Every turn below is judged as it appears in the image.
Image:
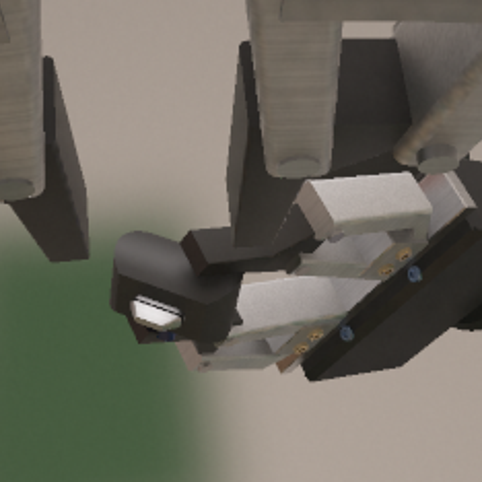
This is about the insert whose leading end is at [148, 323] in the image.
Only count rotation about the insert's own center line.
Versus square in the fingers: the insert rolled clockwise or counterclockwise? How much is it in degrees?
Counterclockwise, 24°
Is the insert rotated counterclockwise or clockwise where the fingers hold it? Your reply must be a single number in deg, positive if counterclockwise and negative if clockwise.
+24
